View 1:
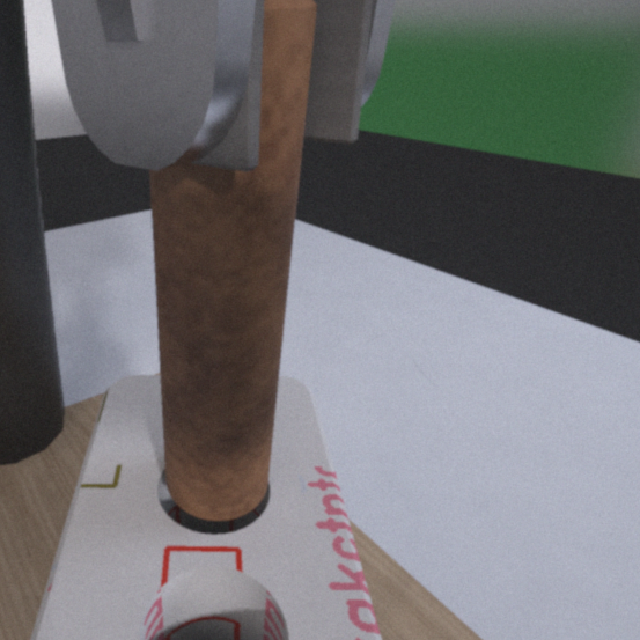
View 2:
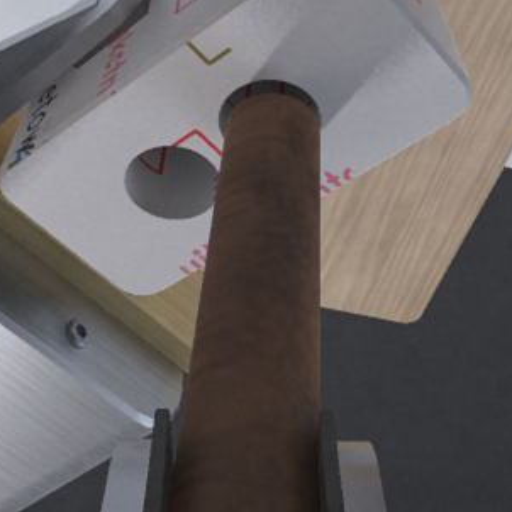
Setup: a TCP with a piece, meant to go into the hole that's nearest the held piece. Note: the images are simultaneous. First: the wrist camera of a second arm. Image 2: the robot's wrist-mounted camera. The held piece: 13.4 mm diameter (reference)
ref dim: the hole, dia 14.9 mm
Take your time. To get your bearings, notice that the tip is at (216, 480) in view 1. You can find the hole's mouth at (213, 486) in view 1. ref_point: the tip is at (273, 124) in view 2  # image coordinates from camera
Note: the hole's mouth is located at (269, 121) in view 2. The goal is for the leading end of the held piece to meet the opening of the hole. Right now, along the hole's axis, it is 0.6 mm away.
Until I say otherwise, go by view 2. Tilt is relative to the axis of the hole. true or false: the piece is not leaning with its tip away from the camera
true
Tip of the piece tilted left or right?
Right
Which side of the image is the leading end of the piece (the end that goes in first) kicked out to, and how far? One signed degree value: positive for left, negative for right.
-3°
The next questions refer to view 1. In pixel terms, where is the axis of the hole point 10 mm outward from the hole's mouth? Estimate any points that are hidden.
(214, 427)
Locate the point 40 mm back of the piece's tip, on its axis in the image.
(223, 190)
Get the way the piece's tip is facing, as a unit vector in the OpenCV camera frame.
[0.00, 0.85, 0.53]
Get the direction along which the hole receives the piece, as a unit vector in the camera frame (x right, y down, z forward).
[0.01, 0.89, 0.45]
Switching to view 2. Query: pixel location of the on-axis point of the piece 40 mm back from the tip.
(252, 403)
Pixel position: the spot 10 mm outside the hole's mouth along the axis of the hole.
(269, 170)
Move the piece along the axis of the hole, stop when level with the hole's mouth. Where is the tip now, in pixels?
(273, 122)
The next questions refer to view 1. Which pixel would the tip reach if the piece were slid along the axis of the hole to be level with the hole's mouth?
(216, 484)
